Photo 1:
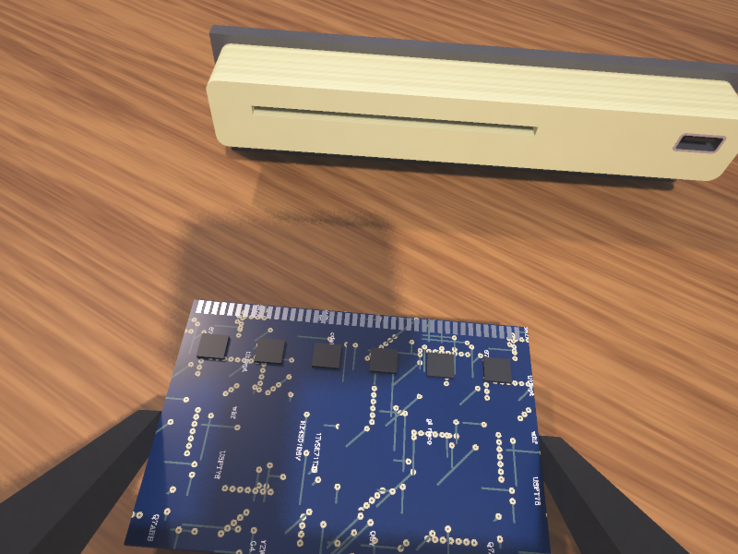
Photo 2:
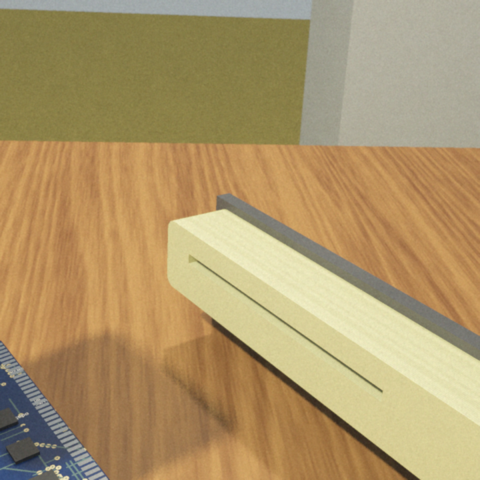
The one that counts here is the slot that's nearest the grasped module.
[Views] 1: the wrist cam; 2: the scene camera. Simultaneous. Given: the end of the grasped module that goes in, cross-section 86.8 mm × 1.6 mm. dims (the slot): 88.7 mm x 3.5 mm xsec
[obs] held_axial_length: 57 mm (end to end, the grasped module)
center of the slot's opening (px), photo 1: [394, 121]
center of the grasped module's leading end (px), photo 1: [360, 314]
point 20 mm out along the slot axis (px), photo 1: [393, 163]
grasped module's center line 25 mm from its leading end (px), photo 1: [352, 407]
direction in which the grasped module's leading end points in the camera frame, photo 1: [0.07, -0.84, 0.54]
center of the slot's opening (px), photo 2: [272, 318]
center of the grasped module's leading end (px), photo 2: [62, 420]
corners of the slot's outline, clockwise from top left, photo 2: [189, 254], [381, 389], [380, 401], [189, 263]
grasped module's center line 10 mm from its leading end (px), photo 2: [25, 435]
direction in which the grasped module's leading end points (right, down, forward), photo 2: [0.82, -0.28, 0.50]
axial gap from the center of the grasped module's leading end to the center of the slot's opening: 62 mm
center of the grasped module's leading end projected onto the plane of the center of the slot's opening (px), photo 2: [255, 353]
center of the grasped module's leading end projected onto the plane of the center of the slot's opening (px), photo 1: [371, 158]
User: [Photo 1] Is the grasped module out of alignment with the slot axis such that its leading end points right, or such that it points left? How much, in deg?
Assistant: 1.3° right
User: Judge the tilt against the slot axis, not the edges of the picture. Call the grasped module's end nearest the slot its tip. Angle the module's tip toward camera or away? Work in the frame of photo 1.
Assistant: away
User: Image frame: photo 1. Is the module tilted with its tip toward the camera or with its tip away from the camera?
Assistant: It's tilted 5.1° with its tip toward the camera.
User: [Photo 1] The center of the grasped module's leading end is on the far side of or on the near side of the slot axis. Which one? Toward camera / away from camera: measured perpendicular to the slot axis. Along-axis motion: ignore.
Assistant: far side
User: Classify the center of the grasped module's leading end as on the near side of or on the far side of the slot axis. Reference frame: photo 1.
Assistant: far side
